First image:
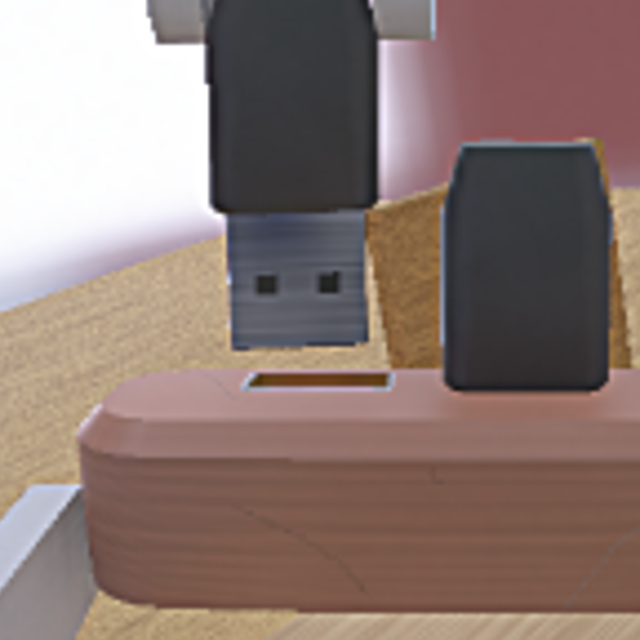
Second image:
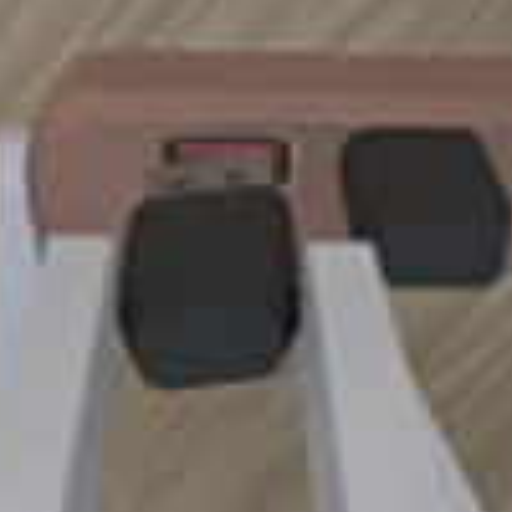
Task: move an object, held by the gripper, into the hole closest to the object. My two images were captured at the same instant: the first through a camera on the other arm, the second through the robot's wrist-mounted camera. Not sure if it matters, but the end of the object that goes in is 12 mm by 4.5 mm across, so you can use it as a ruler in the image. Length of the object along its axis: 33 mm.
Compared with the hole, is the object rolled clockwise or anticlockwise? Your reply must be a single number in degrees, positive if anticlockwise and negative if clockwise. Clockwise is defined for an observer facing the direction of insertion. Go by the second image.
9

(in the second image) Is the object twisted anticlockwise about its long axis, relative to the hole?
Yes

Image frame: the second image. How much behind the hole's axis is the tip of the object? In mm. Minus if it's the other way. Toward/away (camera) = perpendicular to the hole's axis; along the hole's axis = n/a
0

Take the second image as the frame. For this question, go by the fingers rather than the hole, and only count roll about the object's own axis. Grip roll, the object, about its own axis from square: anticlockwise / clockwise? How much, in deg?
Anticlockwise, 10°
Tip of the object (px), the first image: x=299, y=342
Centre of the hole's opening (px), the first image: x=318, y=382
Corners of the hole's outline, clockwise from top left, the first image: x=254, y=374, x=391, y=374, x=387, y=390, x=243, y=390
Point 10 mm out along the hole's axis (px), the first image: x=315, y=271
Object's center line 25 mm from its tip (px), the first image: x=292, y=56
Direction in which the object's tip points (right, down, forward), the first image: [0.00, 0.96, 0.27]
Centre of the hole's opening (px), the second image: x=227, y=161
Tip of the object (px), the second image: x=212, y=179
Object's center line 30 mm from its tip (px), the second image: x=208, y=329
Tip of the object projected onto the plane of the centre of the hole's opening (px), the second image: x=212, y=164
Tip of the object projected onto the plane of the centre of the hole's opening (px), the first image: x=301, y=383

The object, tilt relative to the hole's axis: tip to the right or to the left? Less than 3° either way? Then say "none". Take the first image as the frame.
none
